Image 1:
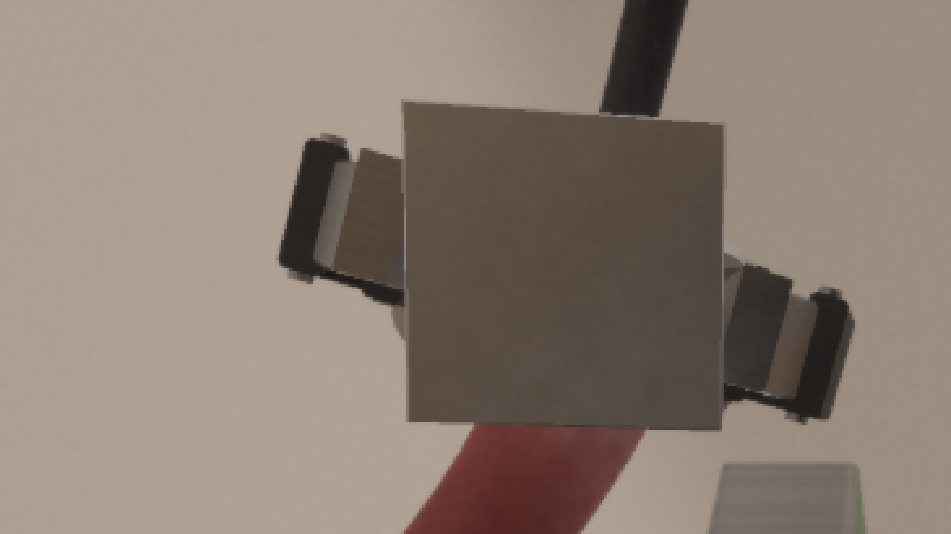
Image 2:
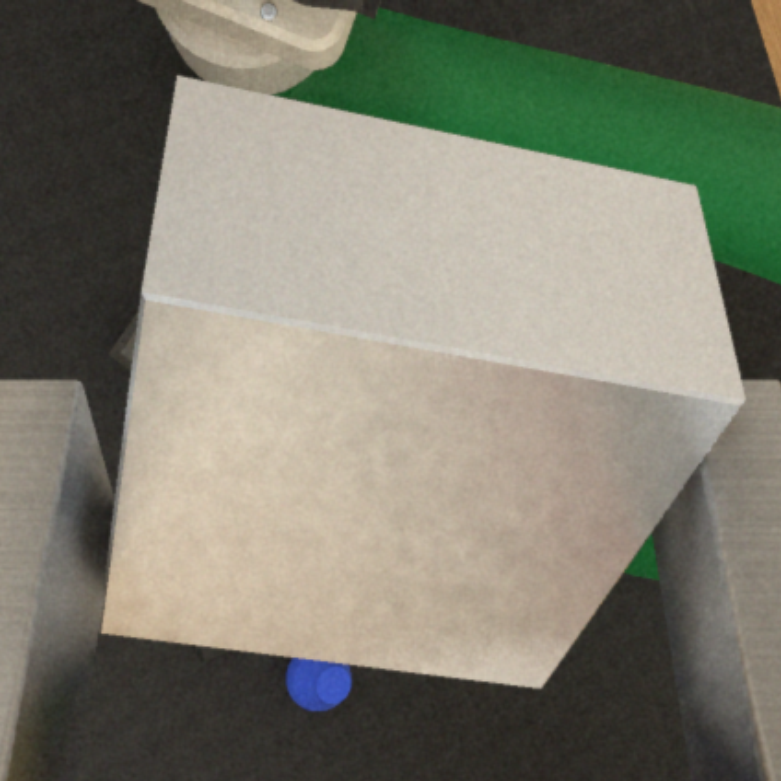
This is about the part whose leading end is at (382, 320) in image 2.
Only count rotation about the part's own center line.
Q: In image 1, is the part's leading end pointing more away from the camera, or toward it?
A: toward
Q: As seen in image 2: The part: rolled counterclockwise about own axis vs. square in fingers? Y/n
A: no
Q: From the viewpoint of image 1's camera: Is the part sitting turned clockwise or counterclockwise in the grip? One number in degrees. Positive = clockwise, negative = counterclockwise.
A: -14
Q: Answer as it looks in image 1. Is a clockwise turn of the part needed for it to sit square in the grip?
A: yes
